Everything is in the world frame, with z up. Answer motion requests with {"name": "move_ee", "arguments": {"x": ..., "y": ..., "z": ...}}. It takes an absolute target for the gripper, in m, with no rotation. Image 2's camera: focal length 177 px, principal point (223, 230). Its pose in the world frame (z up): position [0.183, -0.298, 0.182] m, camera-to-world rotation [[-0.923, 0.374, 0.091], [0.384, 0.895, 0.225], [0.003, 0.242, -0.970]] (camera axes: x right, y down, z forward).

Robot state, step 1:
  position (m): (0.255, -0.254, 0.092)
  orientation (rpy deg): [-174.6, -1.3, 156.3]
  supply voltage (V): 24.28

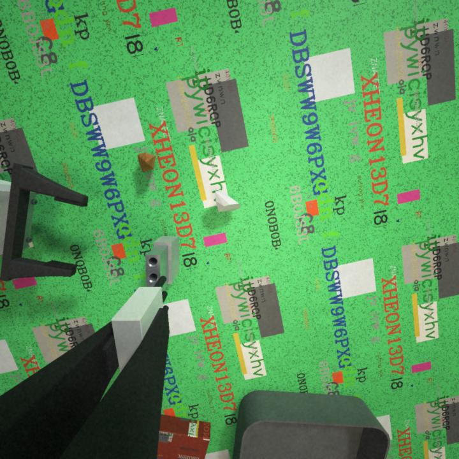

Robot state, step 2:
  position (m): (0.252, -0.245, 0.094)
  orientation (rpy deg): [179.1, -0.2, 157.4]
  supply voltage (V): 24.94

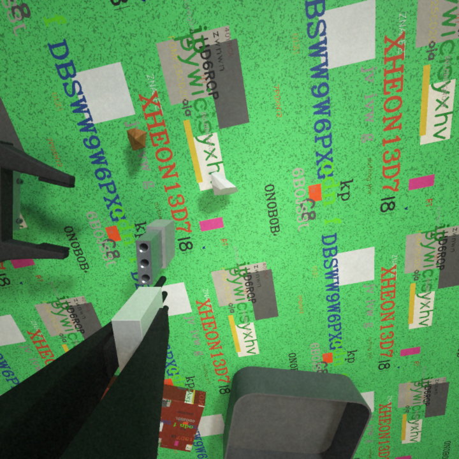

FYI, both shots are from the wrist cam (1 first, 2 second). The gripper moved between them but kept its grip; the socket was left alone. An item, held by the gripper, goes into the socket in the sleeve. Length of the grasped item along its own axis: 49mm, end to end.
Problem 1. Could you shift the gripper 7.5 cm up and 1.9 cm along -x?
{"name": "move_ee", "arguments": {"x": 0.233, "y": -0.245, "z": 0.169}}
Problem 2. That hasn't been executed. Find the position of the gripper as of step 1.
(0.255, -0.254, 0.092)
